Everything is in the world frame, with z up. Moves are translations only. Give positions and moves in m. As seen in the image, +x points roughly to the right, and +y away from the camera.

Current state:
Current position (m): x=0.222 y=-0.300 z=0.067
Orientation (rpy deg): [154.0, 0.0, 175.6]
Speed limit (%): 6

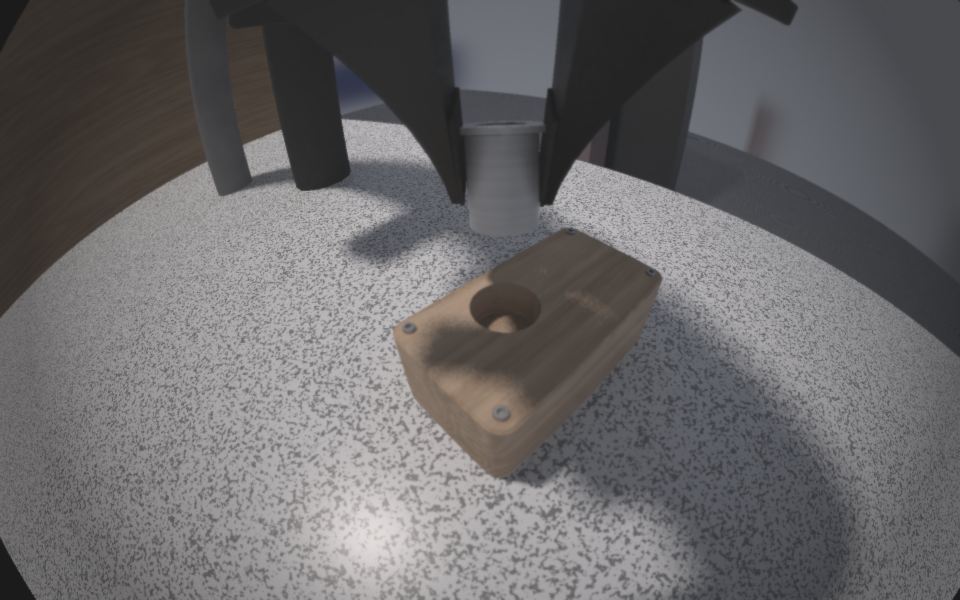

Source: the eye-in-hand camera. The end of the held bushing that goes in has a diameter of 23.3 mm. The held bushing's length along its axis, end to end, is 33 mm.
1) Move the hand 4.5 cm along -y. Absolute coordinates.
x=0.222 y=-0.345 z=0.067

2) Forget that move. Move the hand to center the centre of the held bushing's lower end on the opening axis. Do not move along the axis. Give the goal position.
x=0.221 y=-0.319 z=0.067
